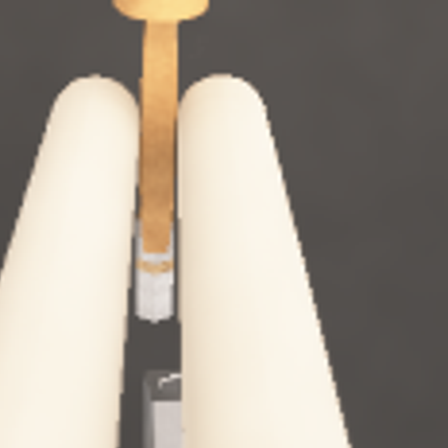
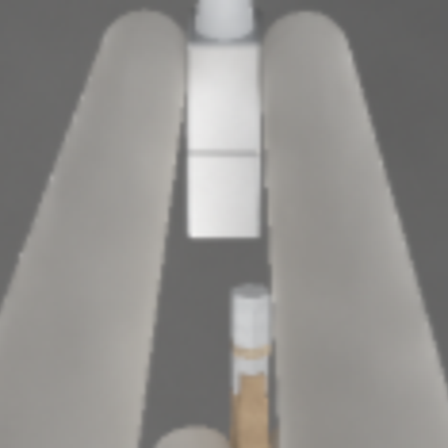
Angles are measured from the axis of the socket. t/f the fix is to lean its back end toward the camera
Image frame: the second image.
false
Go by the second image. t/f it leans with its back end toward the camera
true
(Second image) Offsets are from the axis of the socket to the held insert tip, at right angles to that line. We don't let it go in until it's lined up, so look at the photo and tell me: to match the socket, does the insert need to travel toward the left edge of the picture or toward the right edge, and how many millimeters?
Toward the left edge, 3 mm
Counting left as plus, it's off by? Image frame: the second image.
-3 mm
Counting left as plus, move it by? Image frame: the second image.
3 mm
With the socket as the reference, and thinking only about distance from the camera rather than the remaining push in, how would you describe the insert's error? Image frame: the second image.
Closer to the camera than the target
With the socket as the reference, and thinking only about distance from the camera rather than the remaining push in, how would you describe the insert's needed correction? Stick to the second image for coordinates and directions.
Further from the camera
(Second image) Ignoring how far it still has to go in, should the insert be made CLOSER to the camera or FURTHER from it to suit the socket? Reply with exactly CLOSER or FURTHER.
FURTHER
